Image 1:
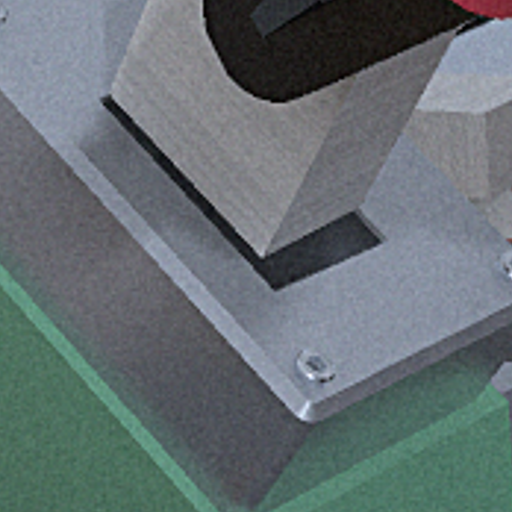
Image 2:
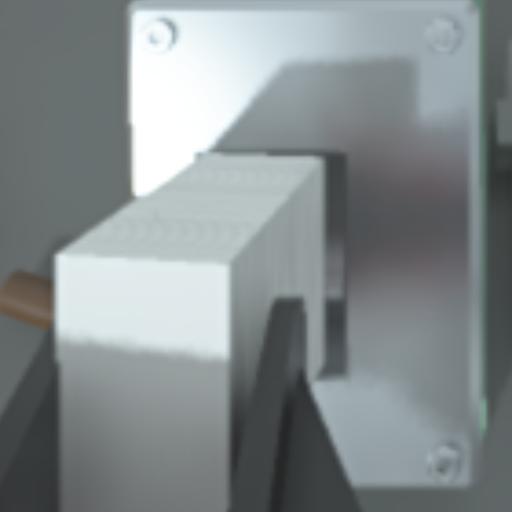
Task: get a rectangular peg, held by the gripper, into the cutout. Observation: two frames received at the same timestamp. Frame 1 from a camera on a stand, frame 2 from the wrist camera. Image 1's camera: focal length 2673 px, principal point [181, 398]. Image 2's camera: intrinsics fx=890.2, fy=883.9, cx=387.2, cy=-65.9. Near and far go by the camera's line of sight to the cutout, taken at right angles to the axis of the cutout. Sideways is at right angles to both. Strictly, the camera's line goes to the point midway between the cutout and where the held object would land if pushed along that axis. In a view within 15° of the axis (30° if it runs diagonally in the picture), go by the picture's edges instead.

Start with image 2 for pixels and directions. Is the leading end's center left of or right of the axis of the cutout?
left
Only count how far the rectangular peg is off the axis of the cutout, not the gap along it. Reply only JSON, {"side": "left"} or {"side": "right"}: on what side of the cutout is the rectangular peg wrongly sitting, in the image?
{"side": "left"}
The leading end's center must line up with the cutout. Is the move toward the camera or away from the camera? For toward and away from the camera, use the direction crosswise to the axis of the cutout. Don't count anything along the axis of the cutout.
away
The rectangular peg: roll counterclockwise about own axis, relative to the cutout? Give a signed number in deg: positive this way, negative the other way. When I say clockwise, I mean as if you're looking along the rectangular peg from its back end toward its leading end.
0
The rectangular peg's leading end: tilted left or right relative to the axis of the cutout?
right
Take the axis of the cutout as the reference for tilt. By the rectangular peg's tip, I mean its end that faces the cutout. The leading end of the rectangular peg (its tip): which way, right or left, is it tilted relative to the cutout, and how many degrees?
Right, 7°
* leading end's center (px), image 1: [234, 149]
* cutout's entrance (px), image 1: [244, 170]
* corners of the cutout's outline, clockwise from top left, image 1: [103, 100], [216, 61], [383, 238], [275, 287]
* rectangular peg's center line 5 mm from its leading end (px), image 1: [247, 123]
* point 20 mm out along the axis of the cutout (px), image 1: [312, 59]
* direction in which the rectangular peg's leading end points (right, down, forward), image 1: [-0.30, 0.58, 0.76]
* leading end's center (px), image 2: [263, 256]
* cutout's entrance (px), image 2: [271, 266]
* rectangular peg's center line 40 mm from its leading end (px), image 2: [147, 399]
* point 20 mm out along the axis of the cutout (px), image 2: [246, 328]
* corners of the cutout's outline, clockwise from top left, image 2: [197, 154], [343, 155], [344, 378], [198, 377]
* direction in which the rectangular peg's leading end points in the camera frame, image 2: [0.16, -0.01, 0.99]
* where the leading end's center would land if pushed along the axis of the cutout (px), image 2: [265, 251]
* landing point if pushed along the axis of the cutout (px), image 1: [228, 159]
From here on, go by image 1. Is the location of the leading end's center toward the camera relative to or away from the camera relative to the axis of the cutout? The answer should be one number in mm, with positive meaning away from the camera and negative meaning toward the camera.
0.2
